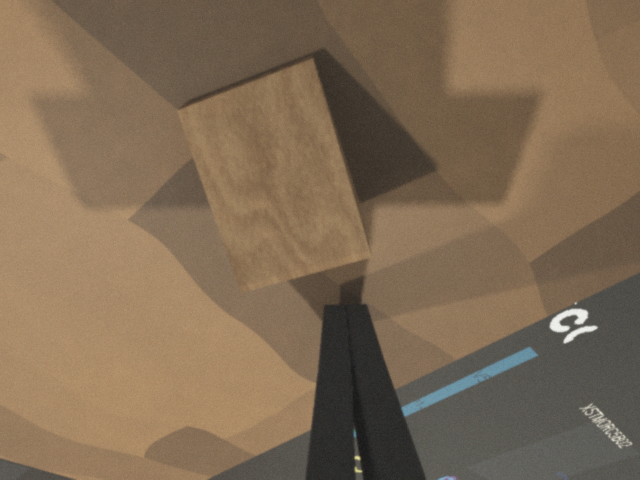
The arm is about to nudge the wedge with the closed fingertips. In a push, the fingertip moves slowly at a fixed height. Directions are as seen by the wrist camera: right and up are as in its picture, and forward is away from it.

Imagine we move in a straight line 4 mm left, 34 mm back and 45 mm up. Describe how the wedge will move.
It slides, and turns counterclockwise by about 45° (seen from above).

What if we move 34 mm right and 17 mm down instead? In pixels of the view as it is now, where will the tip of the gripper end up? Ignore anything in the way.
(452, 376)

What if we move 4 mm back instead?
(345, 326)
